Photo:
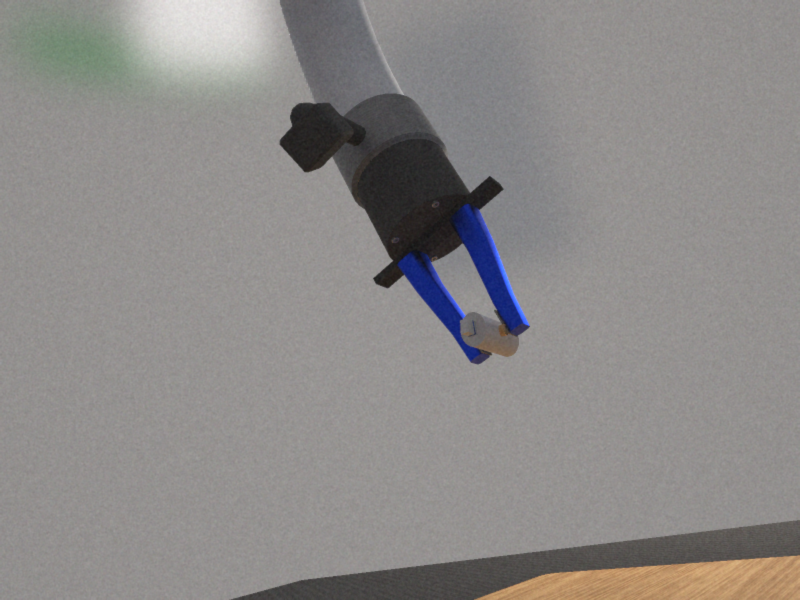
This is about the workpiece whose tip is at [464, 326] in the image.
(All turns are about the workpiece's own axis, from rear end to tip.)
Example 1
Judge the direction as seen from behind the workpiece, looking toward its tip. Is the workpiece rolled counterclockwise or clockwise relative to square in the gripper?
counterclockwise
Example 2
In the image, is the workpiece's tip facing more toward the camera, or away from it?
toward
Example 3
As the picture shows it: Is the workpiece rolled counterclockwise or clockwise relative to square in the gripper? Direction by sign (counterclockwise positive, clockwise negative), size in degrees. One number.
-19.3
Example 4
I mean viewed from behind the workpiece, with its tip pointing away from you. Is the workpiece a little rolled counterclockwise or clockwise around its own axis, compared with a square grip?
counterclockwise
